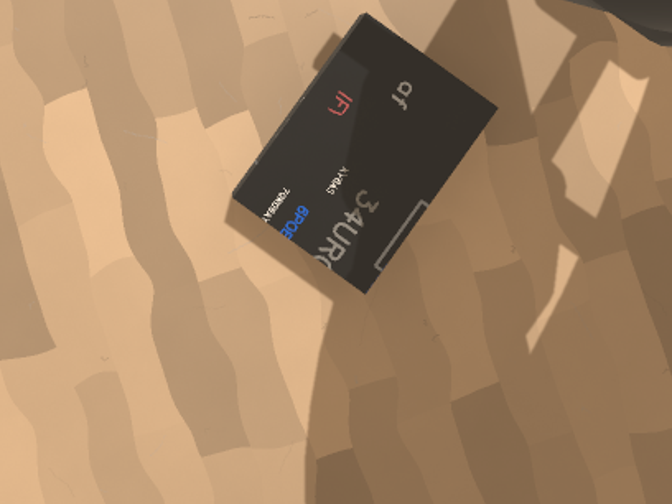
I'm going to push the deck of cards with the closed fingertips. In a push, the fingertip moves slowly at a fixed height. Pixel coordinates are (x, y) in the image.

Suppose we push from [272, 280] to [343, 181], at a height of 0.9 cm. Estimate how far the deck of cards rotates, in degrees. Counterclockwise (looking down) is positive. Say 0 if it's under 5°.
0

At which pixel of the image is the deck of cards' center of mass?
[362, 151]

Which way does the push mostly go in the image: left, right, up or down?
up
